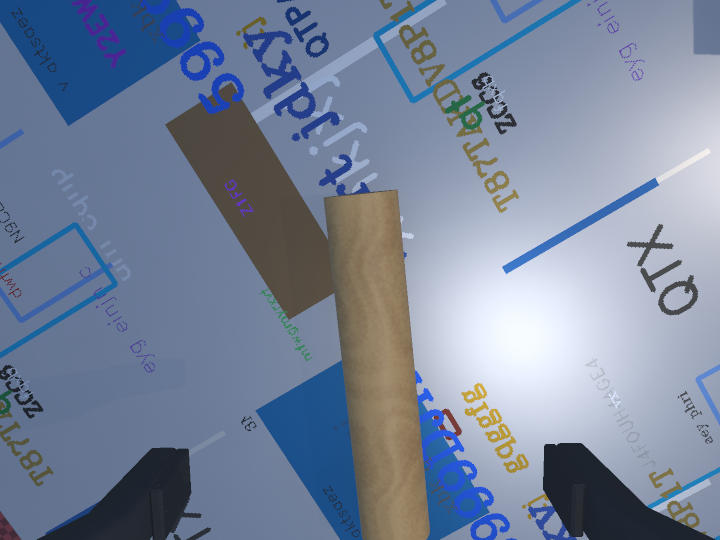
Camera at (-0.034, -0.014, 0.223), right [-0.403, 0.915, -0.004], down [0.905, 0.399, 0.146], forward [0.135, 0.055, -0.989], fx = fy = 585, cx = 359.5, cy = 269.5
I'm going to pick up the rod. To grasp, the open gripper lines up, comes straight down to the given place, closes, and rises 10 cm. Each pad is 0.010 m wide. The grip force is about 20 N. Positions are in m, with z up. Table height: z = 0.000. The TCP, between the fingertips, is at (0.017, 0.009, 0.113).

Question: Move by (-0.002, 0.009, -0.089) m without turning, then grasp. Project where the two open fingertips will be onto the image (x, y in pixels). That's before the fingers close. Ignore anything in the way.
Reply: (290, 352) and (490, 350)

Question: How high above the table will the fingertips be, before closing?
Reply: 0.024 m

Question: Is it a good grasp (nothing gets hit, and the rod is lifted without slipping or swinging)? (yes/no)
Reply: no

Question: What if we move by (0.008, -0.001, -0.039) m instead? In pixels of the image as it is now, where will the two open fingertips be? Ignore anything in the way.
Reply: (219, 423) and (481, 420)

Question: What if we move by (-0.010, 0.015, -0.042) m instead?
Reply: (300, 384) and (560, 381)

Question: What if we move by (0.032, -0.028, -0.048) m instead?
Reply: (106, 449) and (352, 446)

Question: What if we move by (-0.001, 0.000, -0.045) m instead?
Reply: (239, 387) and (494, 384)

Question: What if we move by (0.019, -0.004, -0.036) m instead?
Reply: (191, 459) and (457, 456)

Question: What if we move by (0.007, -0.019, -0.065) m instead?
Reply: (185, 362) and (412, 359)
